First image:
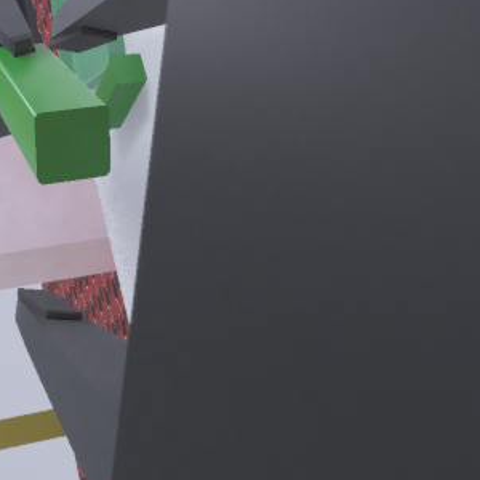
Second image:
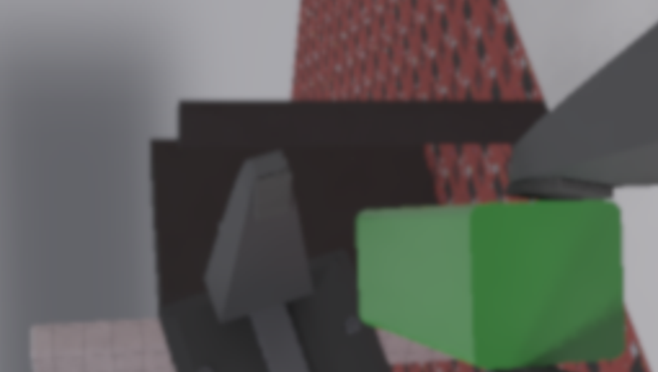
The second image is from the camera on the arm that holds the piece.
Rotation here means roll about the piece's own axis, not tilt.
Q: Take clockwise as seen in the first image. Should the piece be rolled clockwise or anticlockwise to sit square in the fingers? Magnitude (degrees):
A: Anticlockwise, 9 degrees
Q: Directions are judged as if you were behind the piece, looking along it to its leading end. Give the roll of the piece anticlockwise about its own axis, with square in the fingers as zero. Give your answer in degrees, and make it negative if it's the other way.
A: 9
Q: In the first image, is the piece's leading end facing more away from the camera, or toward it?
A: Toward
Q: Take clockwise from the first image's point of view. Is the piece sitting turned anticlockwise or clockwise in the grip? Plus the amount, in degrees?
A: Clockwise, 9 degrees
